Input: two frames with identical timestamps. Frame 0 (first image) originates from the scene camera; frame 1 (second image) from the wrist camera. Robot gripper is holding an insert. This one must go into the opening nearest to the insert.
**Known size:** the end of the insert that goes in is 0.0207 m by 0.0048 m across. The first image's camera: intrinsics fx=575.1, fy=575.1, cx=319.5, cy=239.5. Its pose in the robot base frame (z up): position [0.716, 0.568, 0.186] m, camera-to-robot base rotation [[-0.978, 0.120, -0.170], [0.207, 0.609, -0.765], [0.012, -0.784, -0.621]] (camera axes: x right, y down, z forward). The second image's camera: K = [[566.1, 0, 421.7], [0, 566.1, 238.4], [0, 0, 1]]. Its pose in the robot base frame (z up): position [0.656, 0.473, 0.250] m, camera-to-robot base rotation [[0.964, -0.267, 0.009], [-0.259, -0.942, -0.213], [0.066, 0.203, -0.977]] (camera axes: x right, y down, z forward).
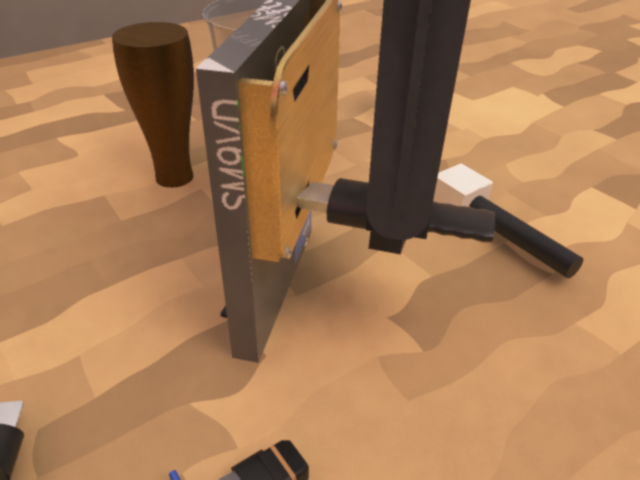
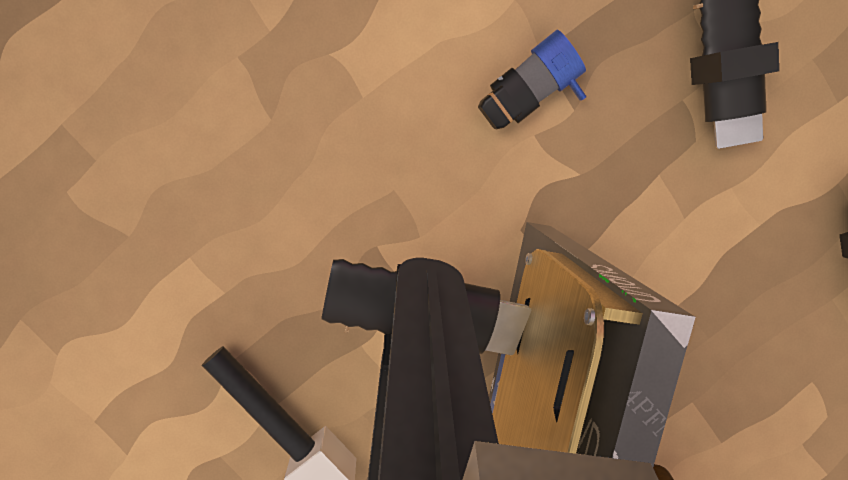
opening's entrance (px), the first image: [302, 200]
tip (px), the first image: [304, 195]
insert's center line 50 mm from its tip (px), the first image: [439, 217]
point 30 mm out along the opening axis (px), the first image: [382, 212]
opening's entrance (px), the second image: [522, 324]
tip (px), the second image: [521, 328]
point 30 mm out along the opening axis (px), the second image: [438, 312]
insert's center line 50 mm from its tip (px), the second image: [380, 300]
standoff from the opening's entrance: 1 mm
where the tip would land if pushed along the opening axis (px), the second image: [523, 329]
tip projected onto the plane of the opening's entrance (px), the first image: [303, 194]
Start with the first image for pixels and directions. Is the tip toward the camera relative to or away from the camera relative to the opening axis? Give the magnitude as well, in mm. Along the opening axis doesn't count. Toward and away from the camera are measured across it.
0 mm
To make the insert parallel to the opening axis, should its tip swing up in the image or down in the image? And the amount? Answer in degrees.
down, 1°
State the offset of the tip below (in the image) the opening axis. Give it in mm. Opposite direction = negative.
-2
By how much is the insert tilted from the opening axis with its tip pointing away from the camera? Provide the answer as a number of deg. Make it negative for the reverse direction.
3
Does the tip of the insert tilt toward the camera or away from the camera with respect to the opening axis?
away
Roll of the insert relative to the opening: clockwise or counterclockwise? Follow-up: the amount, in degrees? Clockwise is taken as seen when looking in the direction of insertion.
clockwise, 16°
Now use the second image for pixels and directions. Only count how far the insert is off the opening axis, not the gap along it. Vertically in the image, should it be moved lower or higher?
Higher
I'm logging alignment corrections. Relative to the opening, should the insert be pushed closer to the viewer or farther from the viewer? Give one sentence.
It should be pushed farther from the viewer.
